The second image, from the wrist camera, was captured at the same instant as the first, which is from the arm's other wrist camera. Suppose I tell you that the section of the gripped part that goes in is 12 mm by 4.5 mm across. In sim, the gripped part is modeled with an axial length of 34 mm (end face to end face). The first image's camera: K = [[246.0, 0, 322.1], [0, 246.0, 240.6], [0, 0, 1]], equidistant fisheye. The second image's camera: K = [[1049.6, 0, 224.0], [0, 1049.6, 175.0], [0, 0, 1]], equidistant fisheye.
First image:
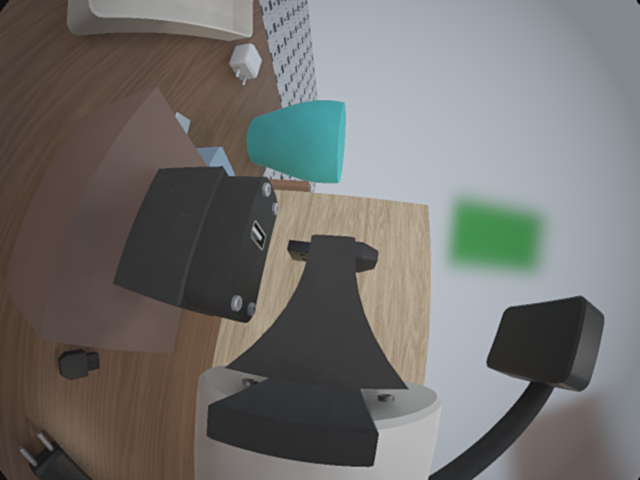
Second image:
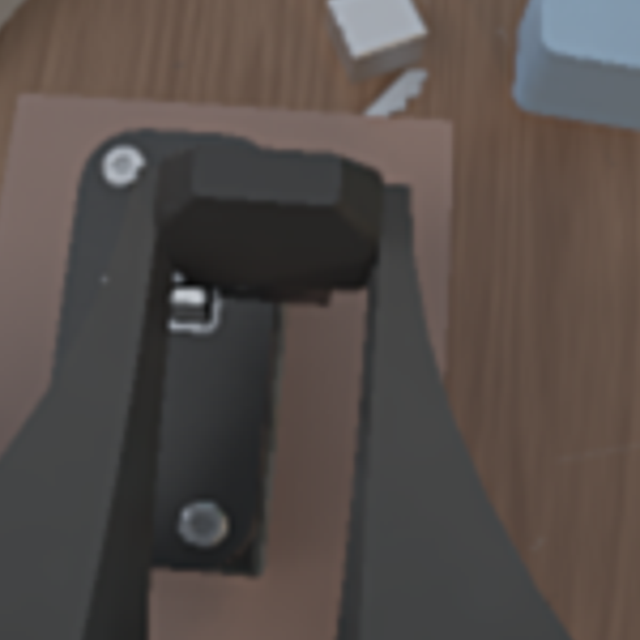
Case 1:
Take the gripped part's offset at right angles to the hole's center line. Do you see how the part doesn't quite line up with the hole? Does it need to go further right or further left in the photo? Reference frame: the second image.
It needs to go further left.
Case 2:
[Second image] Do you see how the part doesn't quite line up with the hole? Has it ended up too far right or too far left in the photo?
It's ended up too far right.
